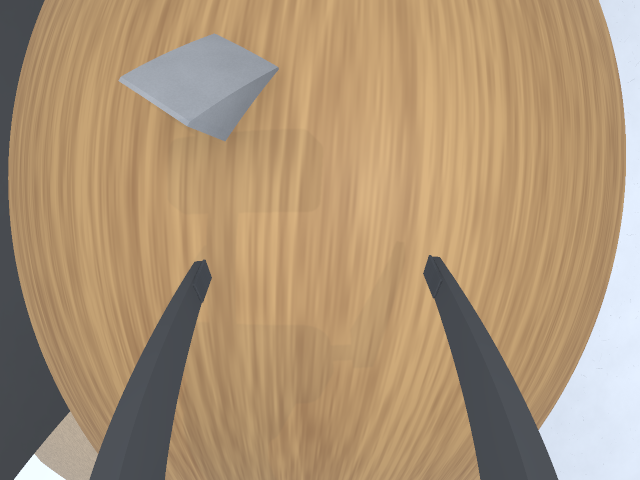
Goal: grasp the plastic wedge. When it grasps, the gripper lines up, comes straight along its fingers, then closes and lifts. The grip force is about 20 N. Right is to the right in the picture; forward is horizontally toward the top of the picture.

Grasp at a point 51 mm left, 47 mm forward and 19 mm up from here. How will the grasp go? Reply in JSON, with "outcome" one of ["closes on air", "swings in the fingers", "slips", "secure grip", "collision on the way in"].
{"outcome": "closes on air"}

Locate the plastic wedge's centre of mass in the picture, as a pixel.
[200, 86]
